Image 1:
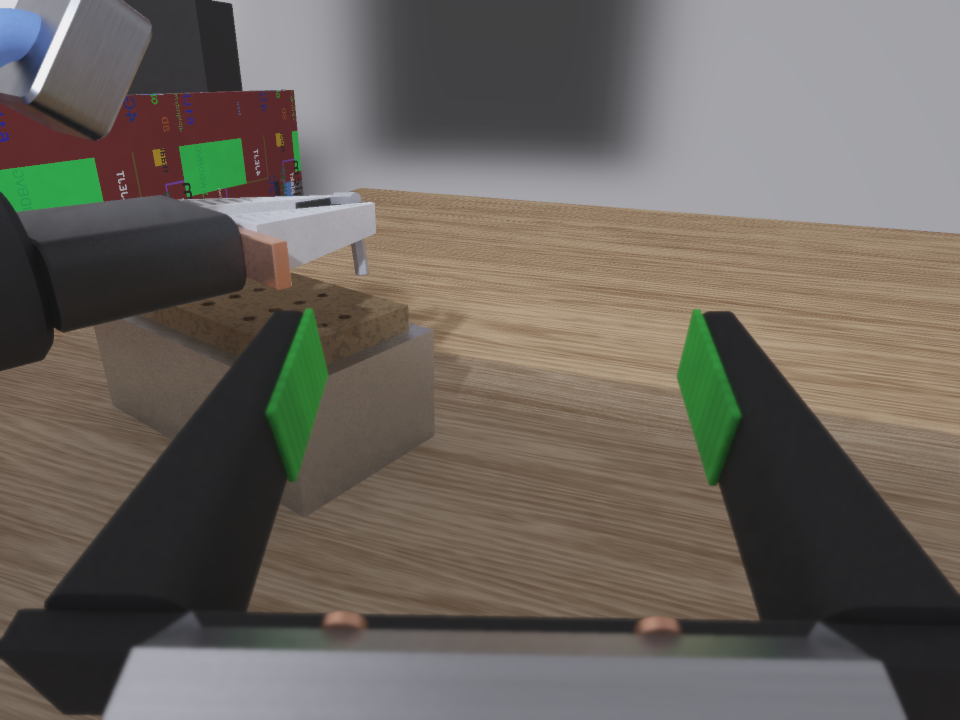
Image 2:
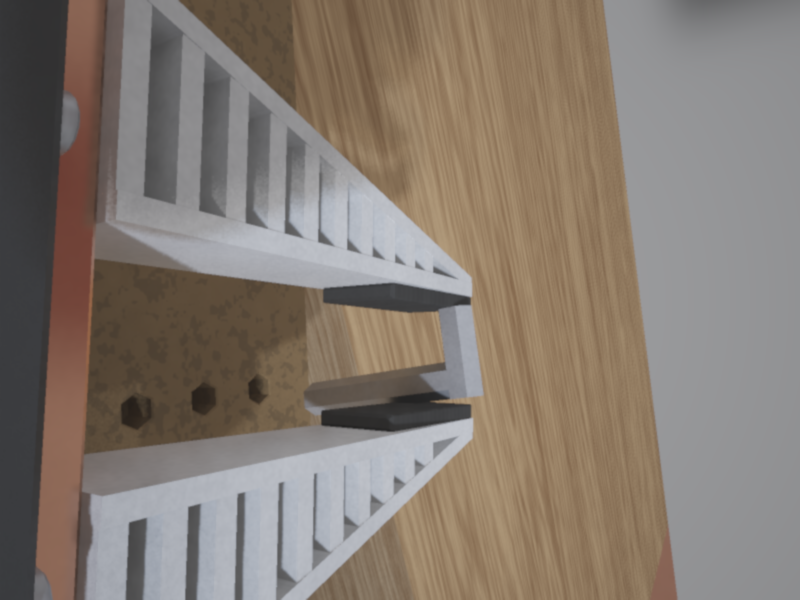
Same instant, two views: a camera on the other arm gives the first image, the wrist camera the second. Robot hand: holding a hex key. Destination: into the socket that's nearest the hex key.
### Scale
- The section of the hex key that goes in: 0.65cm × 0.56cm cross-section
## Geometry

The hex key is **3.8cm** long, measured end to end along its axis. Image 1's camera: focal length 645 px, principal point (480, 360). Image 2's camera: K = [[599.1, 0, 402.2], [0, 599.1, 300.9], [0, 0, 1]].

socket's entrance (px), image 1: (367, 308)
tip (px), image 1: (362, 274)
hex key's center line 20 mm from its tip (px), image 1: (356, 231)
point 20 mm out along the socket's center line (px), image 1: (365, 268)
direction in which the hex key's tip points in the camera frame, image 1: [0.09, 0.94, 0.32]
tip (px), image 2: (312, 399)
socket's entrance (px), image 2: (259, 388)
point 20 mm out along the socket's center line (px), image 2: (328, 392)
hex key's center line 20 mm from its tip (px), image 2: (393, 388)
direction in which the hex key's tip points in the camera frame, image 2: [-0.83, 0.19, 0.53]
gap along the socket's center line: 18.1 mm
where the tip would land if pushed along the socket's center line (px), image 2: (249, 395)
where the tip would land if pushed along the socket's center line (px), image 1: (364, 310)
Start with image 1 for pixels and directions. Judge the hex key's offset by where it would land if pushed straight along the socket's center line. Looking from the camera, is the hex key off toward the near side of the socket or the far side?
Near side
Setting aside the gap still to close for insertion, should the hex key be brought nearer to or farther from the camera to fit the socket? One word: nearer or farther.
farther
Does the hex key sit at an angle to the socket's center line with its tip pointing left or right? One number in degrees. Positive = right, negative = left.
5
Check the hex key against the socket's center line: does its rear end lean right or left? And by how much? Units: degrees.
left, 5°
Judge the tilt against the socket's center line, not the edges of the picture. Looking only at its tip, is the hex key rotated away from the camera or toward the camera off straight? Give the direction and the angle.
Toward the camera, 7°
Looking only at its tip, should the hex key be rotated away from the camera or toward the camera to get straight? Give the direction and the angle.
Away from the camera, 7°
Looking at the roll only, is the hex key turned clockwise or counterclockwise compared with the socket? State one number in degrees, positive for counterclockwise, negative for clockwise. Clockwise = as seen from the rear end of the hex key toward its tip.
-5
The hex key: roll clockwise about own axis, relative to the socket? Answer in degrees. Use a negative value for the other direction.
5
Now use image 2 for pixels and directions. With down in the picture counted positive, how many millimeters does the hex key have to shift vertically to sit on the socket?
-1.6 mm
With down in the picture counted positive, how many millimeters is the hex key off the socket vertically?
1.6 mm
